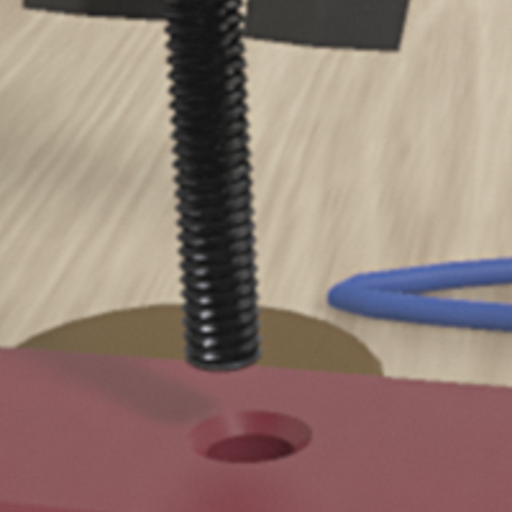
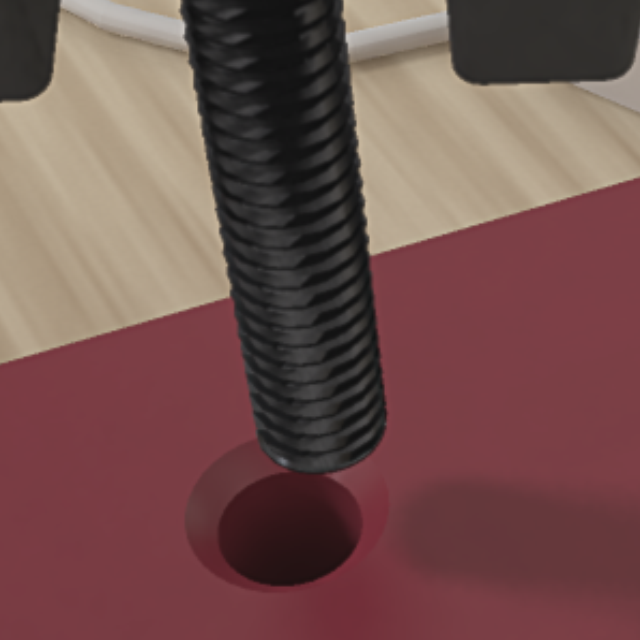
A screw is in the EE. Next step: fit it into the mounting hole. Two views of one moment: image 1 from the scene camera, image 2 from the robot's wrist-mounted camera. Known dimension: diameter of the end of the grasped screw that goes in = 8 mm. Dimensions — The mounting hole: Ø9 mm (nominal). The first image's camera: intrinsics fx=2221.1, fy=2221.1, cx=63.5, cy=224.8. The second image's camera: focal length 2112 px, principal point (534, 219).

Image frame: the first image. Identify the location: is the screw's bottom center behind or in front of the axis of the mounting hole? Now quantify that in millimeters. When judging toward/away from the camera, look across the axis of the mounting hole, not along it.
2 mm behind
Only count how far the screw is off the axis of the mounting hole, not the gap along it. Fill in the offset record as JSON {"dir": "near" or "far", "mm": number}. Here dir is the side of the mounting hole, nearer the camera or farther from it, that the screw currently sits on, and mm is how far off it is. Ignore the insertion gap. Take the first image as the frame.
{"dir": "far", "mm": 2}
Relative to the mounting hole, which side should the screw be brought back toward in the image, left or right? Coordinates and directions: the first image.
Right
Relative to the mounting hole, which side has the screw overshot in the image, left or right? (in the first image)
Left
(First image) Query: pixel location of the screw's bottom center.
(223, 358)
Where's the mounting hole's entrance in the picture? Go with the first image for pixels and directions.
(249, 436)
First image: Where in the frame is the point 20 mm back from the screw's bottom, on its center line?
(212, 167)
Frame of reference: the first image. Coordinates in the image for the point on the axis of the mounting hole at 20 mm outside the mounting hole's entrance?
(239, 248)
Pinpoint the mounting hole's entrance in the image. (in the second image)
(287, 509)
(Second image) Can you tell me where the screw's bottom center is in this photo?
(322, 427)
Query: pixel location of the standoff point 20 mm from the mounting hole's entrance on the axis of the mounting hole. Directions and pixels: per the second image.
(248, 280)
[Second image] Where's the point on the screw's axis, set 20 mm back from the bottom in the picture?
(286, 176)
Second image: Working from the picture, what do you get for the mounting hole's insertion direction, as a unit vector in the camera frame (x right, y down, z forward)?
[0.02, 0.73, 0.69]
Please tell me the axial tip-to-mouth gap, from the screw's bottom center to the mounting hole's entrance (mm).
8
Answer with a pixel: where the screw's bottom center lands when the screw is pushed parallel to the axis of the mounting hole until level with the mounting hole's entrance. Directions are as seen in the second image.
(334, 510)
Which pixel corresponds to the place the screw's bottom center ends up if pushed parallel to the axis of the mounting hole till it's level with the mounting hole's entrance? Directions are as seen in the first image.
(227, 429)
